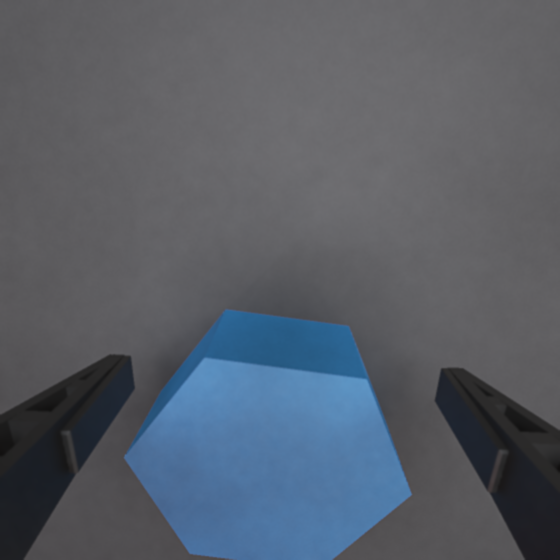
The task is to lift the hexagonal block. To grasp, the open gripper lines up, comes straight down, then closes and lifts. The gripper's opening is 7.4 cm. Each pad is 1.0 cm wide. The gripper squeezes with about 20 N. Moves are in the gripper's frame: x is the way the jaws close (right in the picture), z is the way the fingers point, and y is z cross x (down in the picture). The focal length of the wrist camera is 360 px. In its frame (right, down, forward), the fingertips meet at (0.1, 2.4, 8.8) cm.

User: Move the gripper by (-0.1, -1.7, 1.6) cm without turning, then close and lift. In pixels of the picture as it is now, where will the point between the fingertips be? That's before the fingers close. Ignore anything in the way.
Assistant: (282, 289)

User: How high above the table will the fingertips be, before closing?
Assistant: 2.1 cm

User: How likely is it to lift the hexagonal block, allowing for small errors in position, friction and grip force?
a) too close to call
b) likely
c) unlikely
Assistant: c

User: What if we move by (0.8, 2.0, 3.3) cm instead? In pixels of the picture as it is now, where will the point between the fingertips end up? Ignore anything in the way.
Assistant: (307, 372)

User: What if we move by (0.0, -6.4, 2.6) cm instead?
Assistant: (293, 101)
